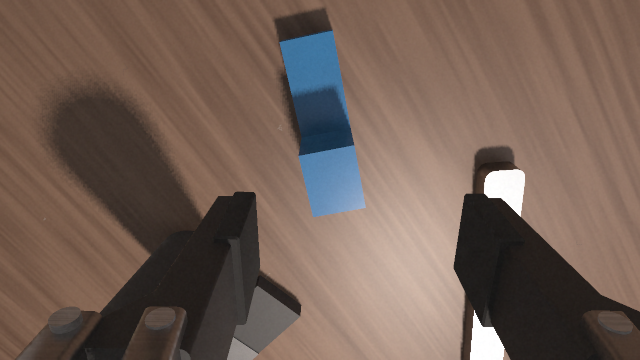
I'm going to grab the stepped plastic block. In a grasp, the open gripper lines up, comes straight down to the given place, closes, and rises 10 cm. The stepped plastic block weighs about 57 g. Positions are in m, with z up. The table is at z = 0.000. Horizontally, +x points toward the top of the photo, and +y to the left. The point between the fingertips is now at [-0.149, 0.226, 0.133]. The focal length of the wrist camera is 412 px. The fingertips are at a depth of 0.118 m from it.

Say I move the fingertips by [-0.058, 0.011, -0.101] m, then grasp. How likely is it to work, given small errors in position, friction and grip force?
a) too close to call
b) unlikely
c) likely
b
